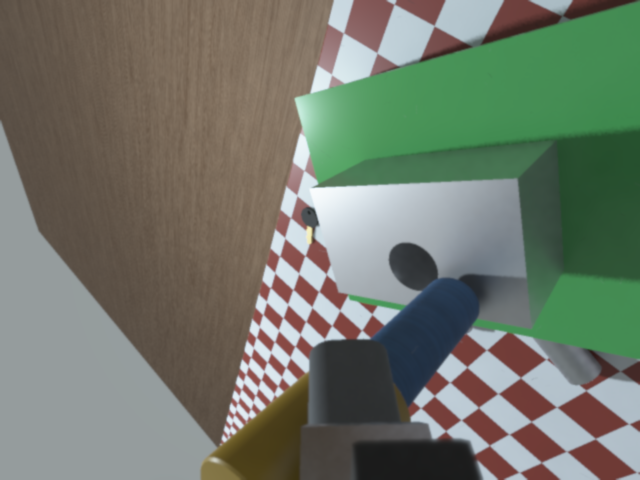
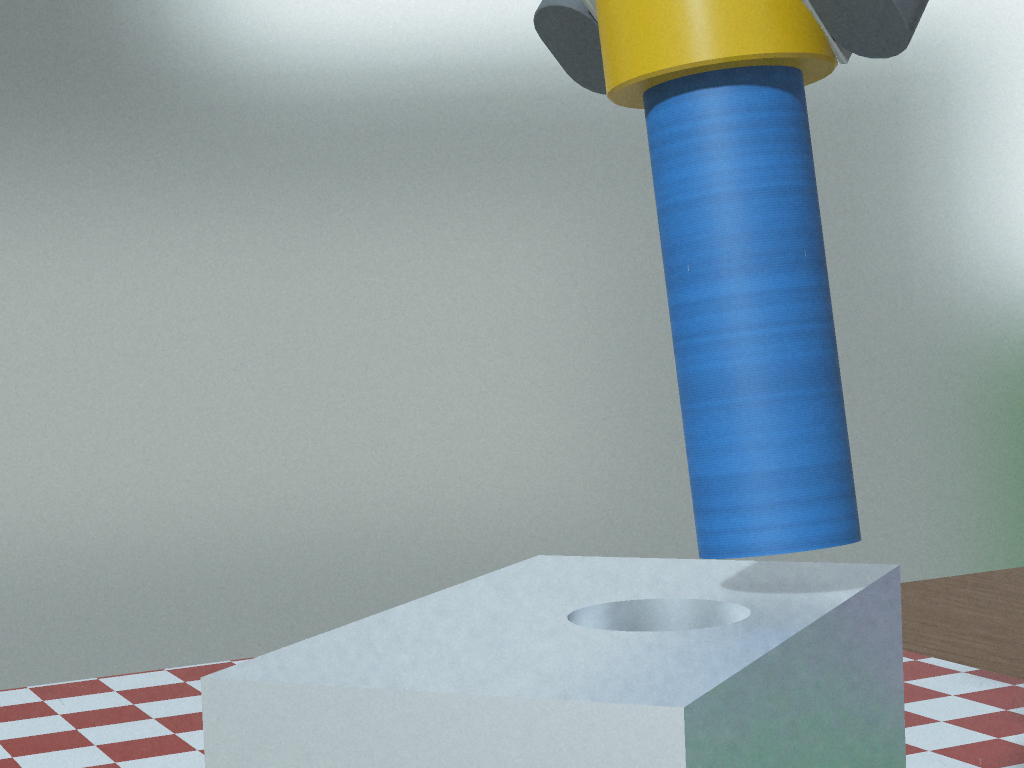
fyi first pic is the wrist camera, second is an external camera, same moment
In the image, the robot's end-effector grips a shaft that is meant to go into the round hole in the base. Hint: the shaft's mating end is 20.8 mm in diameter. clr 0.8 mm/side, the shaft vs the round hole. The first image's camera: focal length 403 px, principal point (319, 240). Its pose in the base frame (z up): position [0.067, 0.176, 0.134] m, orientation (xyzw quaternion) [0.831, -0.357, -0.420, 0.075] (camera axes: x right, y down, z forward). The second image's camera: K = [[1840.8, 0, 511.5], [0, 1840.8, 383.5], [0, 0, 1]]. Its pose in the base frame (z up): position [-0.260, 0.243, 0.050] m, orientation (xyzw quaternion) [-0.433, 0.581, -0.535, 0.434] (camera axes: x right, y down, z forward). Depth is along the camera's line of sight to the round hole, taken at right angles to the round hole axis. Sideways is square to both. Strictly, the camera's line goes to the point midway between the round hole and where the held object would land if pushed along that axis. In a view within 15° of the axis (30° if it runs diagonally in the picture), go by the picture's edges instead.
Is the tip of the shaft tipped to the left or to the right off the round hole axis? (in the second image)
right

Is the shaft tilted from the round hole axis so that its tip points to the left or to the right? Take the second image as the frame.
right

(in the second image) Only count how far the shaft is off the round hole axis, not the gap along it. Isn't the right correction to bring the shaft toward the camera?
Yes

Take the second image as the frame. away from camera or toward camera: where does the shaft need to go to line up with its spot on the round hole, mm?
toward camera, 14 mm
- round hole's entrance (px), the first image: (412, 267)
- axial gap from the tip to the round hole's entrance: 6 mm
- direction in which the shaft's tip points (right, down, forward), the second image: [0.12, 0.99, -0.04]
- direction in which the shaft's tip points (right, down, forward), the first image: [0.63, -0.33, 0.70]
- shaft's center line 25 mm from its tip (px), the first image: (421, 335)
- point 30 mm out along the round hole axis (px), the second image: (649, 369)
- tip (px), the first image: (451, 302)
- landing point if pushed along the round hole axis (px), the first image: (458, 295)
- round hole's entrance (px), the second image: (658, 614)
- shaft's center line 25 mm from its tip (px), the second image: (756, 355)
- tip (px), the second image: (779, 548)
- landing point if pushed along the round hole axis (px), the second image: (781, 592)
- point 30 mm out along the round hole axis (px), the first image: (371, 305)

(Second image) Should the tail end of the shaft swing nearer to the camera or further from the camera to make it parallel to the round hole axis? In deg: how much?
5° nearer
